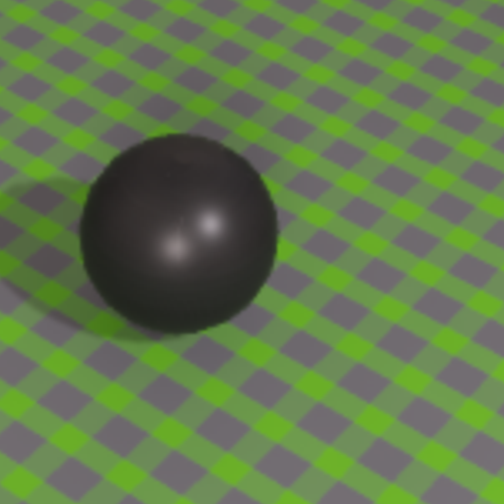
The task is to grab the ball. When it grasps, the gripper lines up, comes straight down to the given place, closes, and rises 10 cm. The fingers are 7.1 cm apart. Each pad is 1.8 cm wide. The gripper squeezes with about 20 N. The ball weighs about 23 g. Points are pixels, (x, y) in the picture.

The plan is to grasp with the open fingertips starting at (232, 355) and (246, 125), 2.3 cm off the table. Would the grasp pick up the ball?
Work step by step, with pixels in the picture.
Way in: clear.
The fingers overlap it by 1.9 cm from their tips.
Width at the pads: 4.0 cm
Once gripped, the pads press on it about 15° from head-on.
Weight: about 23 g
Center of mass: (178, 234), 1.2 cm horizontally from the middle of where it's gripped
The pads can hold that.
Answer: Yes.
